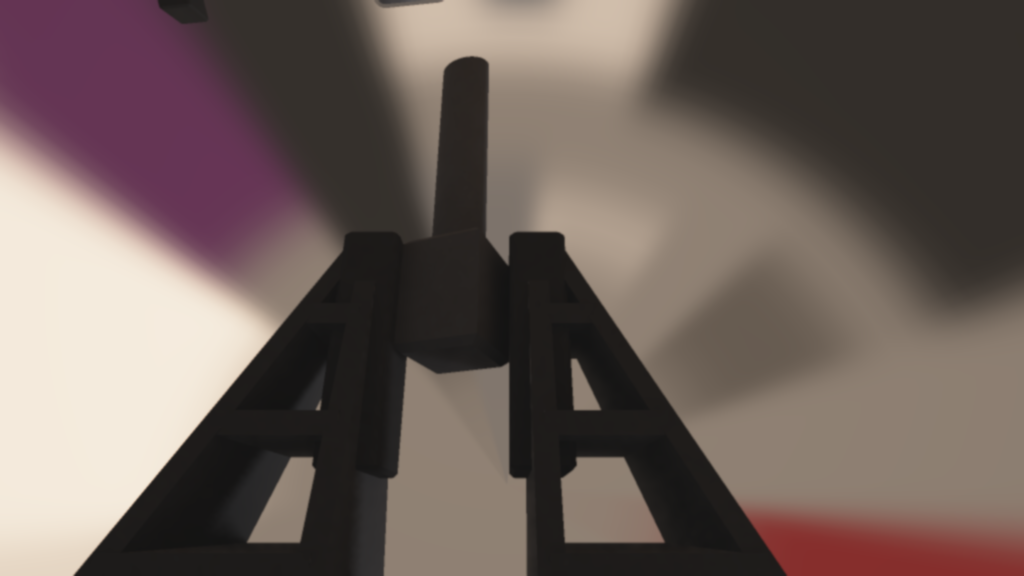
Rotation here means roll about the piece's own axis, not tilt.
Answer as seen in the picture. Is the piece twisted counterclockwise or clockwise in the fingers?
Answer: Counterclockwise
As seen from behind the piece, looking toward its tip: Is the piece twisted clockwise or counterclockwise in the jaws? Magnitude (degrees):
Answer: Counterclockwise, 21 deg
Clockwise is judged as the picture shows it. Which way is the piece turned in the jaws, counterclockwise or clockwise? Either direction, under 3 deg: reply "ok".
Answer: Counterclockwise
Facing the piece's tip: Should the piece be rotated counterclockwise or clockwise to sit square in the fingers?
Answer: Counterclockwise
